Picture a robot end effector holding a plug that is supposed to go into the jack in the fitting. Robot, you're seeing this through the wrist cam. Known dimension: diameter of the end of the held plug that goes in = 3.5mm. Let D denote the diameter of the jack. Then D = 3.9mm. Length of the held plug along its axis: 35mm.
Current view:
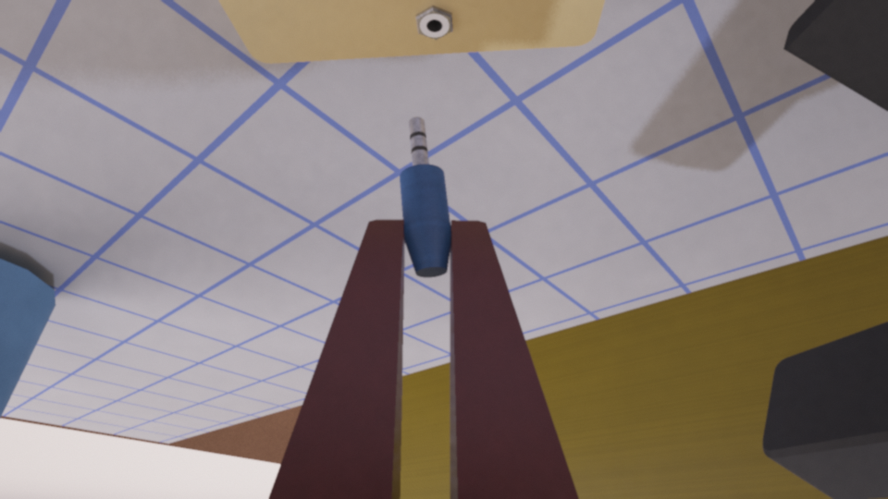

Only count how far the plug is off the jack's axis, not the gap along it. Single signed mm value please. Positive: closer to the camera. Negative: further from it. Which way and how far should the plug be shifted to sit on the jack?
-1
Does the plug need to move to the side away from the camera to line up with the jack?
Yes
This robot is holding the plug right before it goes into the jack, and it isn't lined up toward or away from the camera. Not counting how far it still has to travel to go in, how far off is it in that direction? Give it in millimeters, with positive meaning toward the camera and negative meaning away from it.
+1 mm
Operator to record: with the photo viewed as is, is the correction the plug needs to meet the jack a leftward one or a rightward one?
Rightward
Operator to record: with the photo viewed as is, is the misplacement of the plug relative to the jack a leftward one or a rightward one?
Leftward
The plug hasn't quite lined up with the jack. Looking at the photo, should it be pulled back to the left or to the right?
It should be pulled back to the right.
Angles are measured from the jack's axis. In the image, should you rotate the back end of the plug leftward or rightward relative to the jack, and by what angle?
Leftward, 6°
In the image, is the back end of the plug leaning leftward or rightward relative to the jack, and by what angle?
Rightward, 6°
